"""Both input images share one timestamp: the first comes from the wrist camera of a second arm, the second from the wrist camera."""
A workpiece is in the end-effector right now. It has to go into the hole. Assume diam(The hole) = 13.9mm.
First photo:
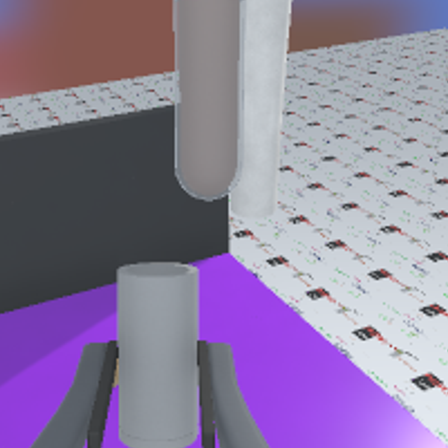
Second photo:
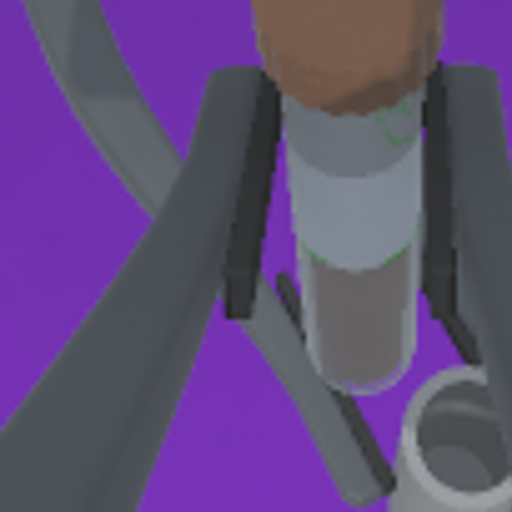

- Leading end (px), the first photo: (208, 198)
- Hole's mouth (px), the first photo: (157, 269)
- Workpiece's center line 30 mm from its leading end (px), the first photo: (209, 43)
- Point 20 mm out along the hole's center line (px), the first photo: (157, 178)
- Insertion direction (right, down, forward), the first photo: [0.00, 0.99, 0.11]
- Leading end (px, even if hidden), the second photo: (362, 357)
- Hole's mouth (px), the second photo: (469, 436)
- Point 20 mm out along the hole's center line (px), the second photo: (485, 393)
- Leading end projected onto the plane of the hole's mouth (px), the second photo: (357, 394)
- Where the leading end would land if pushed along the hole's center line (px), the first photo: (208, 279)
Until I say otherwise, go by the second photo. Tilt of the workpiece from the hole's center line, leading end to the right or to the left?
Right
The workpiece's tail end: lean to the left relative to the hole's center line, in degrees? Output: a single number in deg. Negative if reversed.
+3
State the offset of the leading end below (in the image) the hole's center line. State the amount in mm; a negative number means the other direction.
-4.9
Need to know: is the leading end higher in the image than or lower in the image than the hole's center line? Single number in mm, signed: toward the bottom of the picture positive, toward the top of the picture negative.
-4.9
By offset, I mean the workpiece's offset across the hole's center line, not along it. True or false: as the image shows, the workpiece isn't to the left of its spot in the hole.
False
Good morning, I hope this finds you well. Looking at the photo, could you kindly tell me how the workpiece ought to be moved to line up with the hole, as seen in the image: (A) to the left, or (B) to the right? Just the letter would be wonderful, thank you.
B
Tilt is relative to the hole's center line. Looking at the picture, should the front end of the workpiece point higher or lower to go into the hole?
higher
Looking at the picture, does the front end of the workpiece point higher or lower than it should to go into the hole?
lower
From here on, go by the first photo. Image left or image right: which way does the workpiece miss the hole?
Image right
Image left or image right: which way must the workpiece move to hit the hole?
Image left
